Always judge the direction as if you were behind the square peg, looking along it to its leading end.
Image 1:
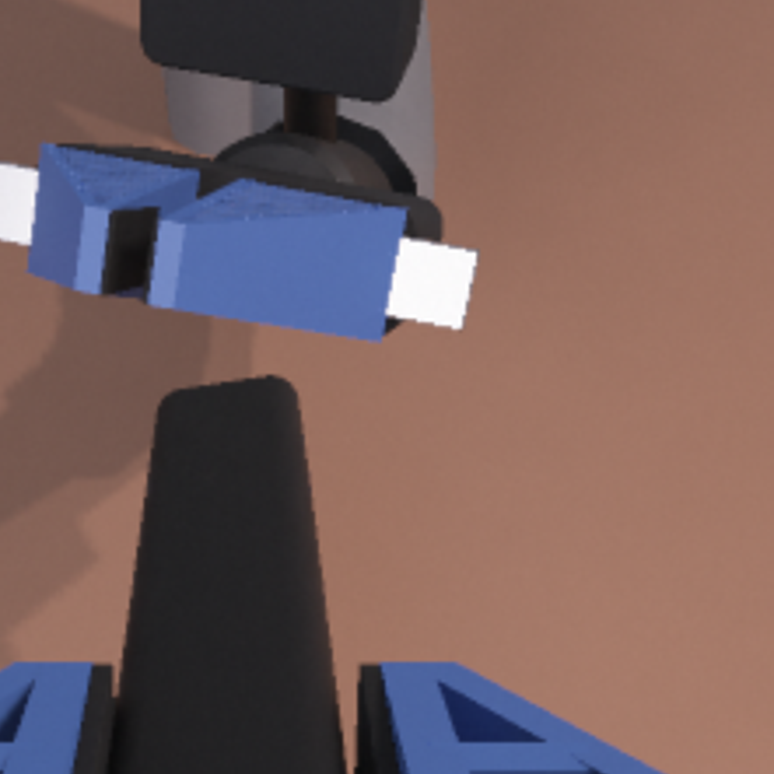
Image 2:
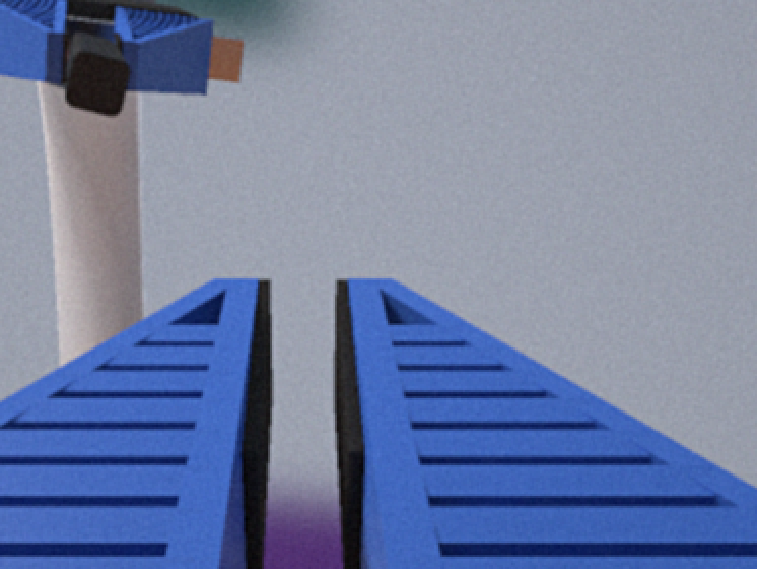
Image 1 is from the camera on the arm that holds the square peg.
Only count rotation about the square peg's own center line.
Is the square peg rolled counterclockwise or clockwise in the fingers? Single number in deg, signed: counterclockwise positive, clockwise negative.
9

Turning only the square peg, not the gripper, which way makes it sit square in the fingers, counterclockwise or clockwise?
clockwise
